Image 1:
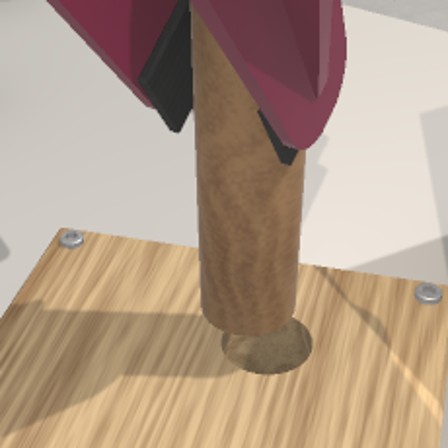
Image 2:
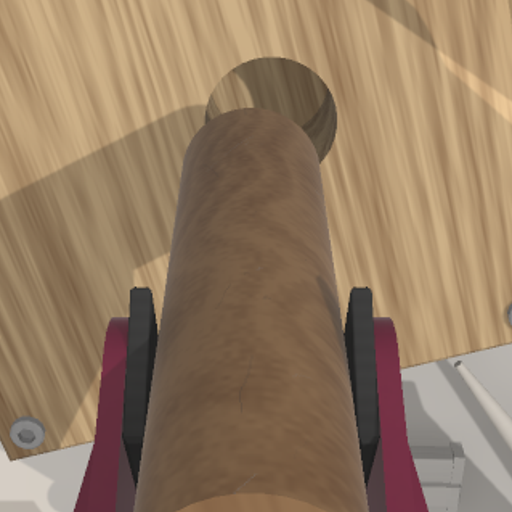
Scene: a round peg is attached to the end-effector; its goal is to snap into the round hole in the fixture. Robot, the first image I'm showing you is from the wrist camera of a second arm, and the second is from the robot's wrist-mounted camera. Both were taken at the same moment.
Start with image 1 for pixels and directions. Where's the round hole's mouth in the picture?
[266, 341]

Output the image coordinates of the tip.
[247, 303]

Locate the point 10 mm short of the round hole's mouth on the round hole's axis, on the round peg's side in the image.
[268, 303]

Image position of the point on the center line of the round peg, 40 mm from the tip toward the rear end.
[251, 110]

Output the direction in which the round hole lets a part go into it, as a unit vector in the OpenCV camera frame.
[0.06, 0.72, 0.69]

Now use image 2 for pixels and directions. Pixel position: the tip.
[251, 175]

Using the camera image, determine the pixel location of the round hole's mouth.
[271, 122]

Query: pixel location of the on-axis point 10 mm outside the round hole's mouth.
[272, 149]

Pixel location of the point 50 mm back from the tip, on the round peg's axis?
[251, 386]

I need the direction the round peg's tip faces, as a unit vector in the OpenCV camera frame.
[0.00, -0.51, 0.86]

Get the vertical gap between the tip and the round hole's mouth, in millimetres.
11.2 mm

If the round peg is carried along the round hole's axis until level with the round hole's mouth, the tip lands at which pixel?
[251, 143]

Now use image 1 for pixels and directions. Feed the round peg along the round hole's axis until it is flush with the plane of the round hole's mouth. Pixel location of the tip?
[247, 346]

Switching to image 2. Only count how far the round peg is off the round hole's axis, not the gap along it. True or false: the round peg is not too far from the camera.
False

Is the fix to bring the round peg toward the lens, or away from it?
Toward the lens, 2.9 mm.

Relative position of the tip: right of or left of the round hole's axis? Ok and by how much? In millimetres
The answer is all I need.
left, 2.8 mm

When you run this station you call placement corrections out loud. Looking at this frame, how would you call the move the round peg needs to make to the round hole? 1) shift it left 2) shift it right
2

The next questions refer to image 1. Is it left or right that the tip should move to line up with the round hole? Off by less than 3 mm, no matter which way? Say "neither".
right

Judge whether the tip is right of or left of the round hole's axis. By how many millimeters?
left, 3.8 mm
